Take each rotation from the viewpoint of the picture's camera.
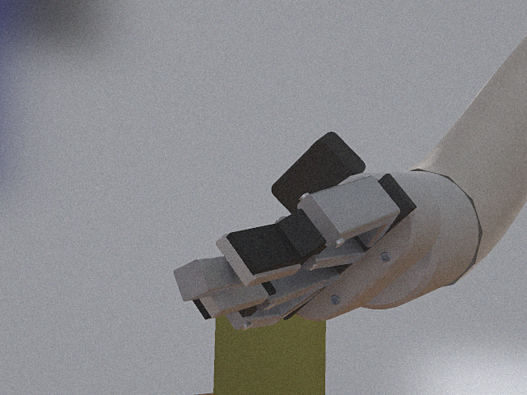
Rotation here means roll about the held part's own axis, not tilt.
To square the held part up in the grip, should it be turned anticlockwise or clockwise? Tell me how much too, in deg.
16° anticlockwise
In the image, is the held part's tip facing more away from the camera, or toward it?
Toward
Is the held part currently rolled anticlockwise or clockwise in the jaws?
Clockwise
